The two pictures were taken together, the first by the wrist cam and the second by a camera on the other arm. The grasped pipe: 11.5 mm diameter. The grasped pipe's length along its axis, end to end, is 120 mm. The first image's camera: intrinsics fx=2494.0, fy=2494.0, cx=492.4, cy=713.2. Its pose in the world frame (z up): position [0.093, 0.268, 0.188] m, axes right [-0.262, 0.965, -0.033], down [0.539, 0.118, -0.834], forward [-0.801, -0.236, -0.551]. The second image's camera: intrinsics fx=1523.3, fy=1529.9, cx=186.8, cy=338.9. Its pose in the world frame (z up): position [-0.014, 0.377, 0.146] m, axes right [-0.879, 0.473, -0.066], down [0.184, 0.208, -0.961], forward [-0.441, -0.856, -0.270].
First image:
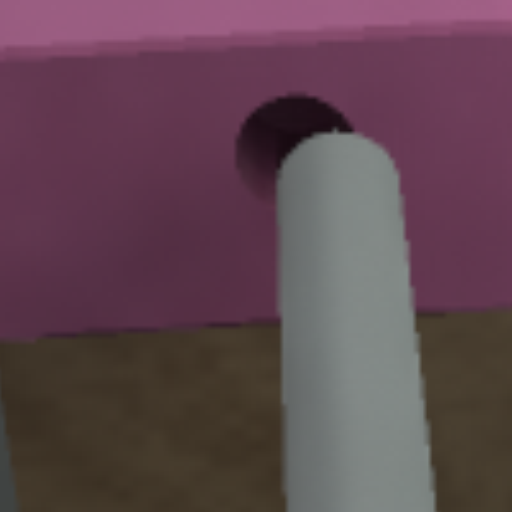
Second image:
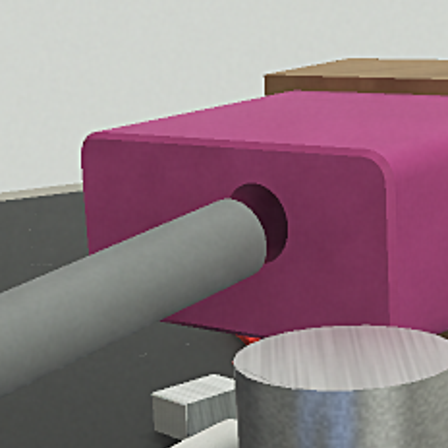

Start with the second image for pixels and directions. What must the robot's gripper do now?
Swing the grasped pipe's tail end 5° toward the top of the picture, pivoting on its tip. Shift the grasped pipe 1.1 mm toward the top of the picture and 3.6 mm to the far side. Then guide it straight in.
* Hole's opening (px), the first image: (297, 155)
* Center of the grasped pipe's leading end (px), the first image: (338, 188)
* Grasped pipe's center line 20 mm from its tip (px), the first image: (345, 293)
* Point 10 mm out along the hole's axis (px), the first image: (298, 193)
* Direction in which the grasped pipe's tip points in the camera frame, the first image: [-0.08, -0.62, 0.78]
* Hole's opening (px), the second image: (256, 223)
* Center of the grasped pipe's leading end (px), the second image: (234, 238)
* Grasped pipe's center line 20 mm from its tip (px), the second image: (138, 282)
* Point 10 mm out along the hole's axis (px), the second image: (211, 237)
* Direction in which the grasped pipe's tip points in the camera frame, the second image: [0.66, -0.33, 0.67]
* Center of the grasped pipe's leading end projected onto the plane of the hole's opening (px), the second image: (275, 225)
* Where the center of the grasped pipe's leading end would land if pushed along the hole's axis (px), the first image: (335, 153)
